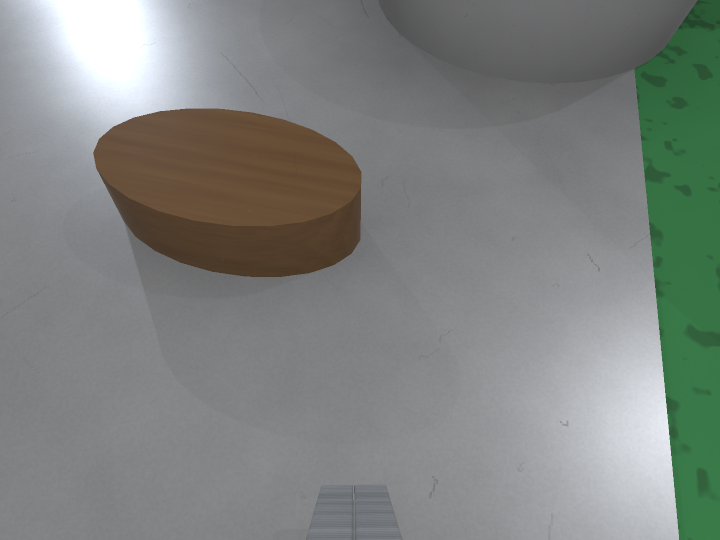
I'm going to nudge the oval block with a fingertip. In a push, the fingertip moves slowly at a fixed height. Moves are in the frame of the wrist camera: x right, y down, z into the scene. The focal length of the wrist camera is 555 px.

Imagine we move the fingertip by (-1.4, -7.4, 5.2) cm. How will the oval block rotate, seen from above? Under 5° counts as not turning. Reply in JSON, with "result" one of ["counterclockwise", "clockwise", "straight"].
{"result": "counterclockwise"}
